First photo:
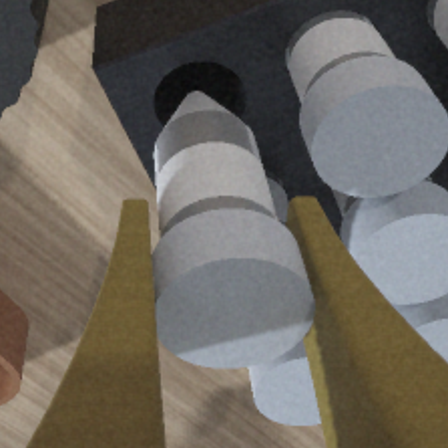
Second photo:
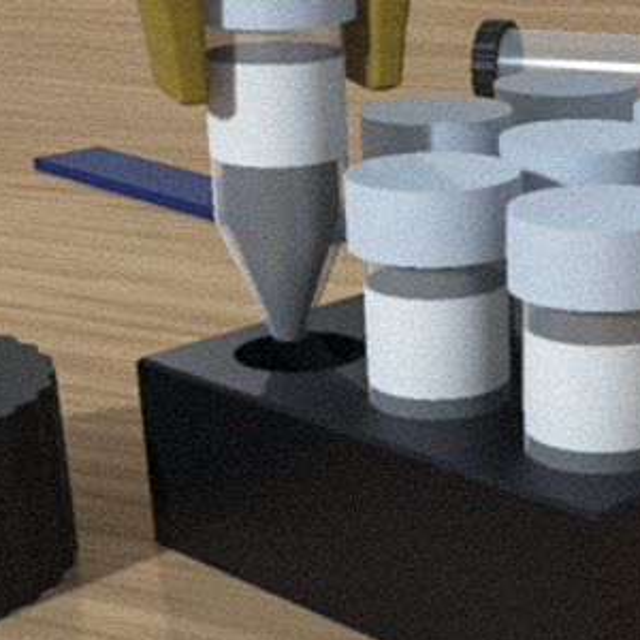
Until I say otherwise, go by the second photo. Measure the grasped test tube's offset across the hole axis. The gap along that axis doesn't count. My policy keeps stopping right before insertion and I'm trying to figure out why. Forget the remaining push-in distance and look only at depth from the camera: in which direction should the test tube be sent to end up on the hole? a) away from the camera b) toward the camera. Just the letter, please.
b

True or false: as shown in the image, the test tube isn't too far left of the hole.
False
